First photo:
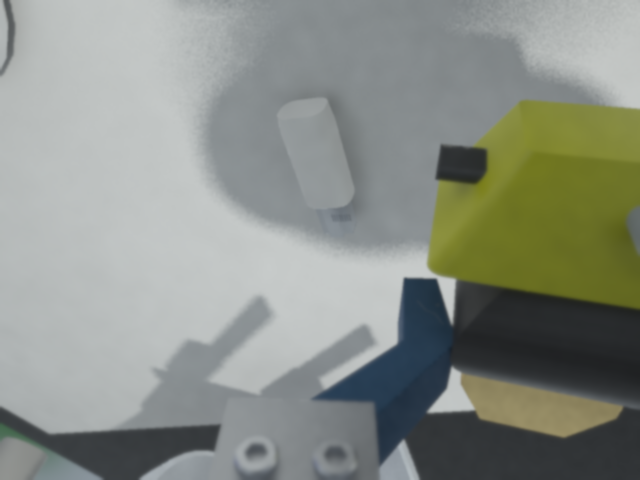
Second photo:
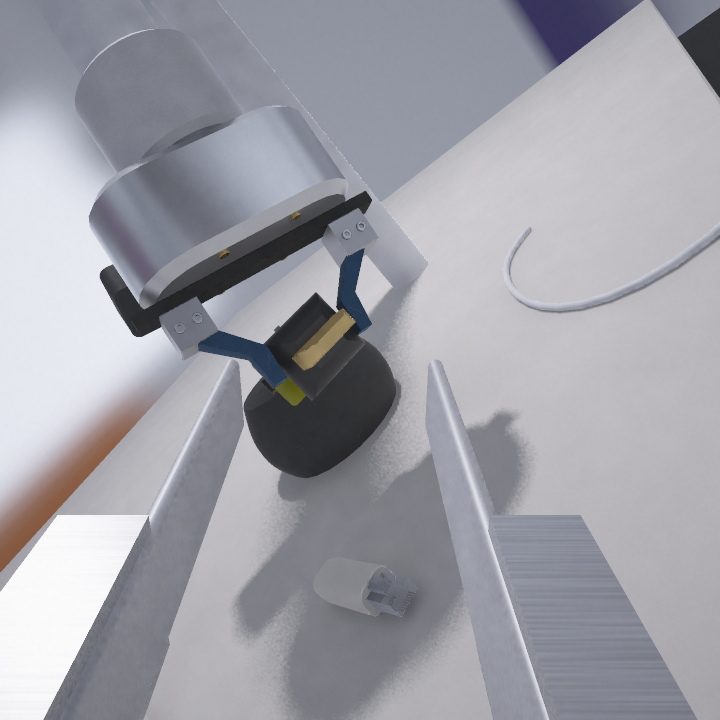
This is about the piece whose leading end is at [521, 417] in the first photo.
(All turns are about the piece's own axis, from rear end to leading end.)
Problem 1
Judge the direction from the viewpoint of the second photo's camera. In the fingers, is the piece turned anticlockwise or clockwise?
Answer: Anticlockwise
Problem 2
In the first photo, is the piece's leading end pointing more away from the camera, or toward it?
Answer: Away
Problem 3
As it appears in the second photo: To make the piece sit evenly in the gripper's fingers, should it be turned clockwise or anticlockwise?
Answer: Clockwise
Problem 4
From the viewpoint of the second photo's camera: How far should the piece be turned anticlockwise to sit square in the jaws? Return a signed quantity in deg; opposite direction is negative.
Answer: -13.5
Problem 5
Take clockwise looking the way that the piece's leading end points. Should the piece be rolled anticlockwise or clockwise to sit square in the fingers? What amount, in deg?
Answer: Anticlockwise, 13.5°
